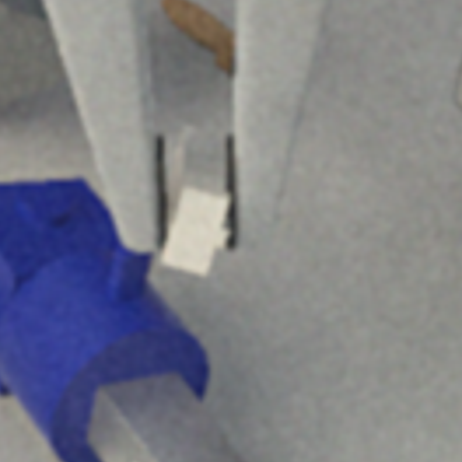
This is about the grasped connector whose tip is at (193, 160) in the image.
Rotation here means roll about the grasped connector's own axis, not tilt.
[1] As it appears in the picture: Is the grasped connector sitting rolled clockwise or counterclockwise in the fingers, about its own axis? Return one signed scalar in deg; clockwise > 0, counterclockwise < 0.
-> 18

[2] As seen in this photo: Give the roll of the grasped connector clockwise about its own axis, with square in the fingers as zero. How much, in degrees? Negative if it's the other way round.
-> 18

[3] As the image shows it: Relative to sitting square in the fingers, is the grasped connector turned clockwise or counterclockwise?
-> clockwise
